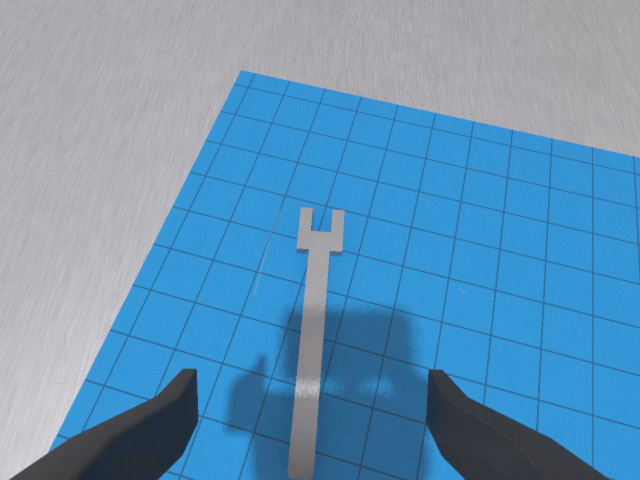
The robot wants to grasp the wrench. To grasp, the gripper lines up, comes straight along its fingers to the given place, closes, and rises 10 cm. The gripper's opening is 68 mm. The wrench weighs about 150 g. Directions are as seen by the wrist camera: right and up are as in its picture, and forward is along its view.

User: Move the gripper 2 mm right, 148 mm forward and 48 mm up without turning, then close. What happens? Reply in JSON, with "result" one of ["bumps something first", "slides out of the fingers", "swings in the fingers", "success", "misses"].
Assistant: {"result": "slides out of the fingers"}

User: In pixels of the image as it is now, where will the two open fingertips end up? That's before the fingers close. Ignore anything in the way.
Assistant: (266, 236) and (373, 237)

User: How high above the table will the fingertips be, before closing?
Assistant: 12 mm

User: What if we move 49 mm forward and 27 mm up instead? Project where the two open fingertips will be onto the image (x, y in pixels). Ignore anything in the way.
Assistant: (231, 286) and (397, 287)

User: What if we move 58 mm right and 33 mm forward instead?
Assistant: (378, 364) and (559, 364)

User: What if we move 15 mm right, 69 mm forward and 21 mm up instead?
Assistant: (273, 295) and (422, 296)

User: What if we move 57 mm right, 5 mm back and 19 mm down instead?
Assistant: (393, 468) and (630, 468)

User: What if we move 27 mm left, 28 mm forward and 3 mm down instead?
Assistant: (145, 375) and (334, 375)

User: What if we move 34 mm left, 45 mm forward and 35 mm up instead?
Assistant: (143, 267) and (314, 268)
